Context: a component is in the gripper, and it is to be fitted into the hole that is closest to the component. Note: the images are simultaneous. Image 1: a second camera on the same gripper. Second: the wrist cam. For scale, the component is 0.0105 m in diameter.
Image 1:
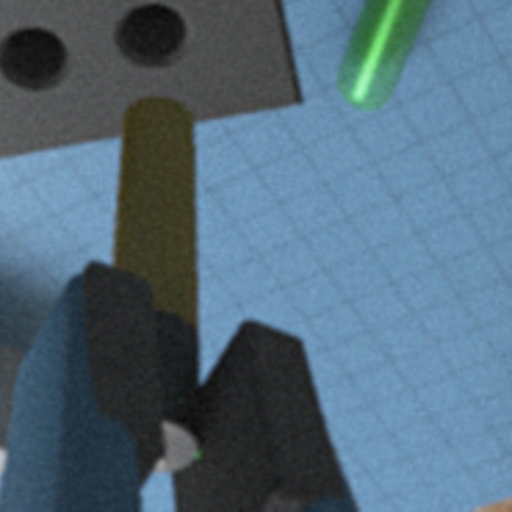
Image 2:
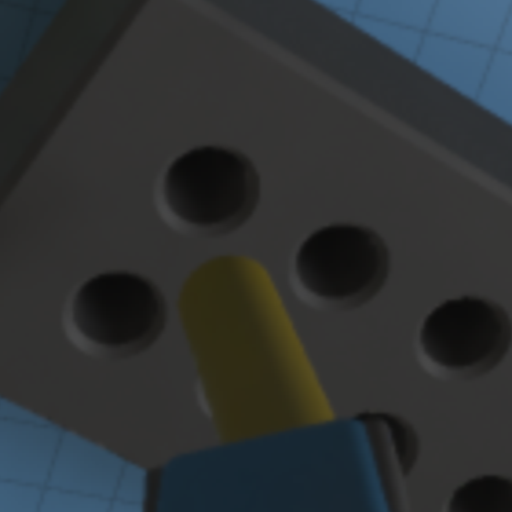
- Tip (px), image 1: [158, 121]
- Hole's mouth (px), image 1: [154, 35]
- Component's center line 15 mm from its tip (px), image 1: [156, 207]
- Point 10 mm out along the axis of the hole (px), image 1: [155, 71]
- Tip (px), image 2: [225, 296]
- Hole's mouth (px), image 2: [207, 191]
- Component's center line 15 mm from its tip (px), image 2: [259, 385]
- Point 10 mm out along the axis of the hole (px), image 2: [215, 235]
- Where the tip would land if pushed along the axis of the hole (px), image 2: [206, 191]
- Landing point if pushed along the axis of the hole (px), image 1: [154, 34]
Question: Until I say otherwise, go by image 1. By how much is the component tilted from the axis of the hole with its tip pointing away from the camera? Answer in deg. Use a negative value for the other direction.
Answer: -6
